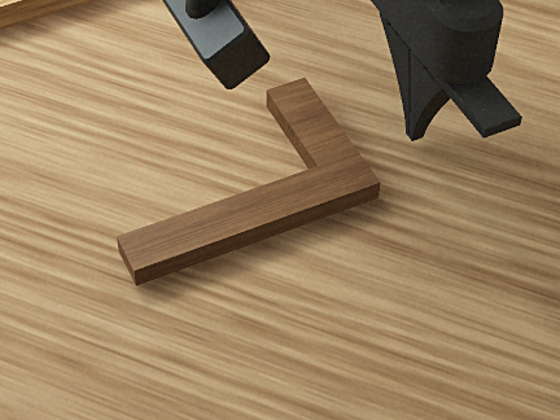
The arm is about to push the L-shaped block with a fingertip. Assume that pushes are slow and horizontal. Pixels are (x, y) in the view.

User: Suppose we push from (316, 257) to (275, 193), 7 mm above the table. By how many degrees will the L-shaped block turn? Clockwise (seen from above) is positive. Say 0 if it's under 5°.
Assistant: 0
